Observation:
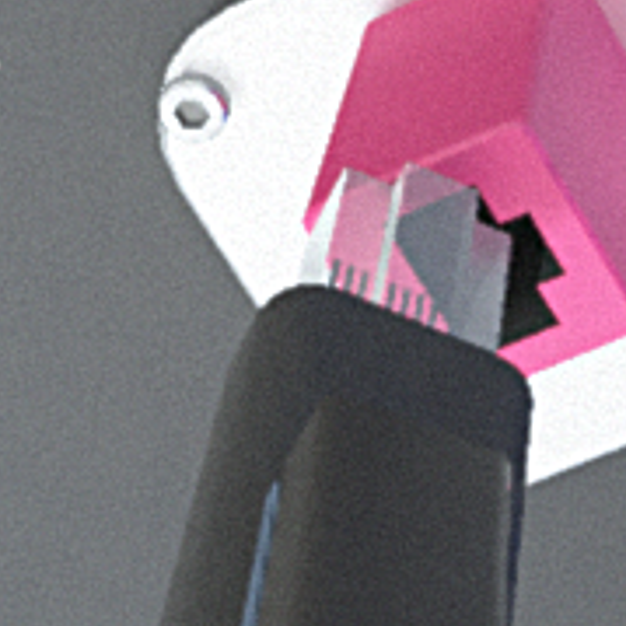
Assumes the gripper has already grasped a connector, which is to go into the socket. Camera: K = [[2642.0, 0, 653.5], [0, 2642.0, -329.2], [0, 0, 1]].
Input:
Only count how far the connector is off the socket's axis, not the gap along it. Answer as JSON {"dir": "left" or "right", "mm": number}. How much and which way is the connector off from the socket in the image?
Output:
{"dir": "left", "mm": 4.6}

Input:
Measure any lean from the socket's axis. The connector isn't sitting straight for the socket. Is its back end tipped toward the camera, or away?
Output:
Away

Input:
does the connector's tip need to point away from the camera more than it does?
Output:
yes

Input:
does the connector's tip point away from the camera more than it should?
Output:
no

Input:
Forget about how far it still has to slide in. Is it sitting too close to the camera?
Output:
Yes

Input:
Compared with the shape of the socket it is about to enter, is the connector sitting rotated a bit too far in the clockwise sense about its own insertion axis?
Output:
No

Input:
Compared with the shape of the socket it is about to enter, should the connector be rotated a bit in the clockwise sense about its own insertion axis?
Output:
Yes

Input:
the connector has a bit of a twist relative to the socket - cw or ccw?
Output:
ccw

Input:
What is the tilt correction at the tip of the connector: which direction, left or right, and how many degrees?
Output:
Right, 2°

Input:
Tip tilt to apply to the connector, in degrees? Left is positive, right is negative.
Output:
-2°
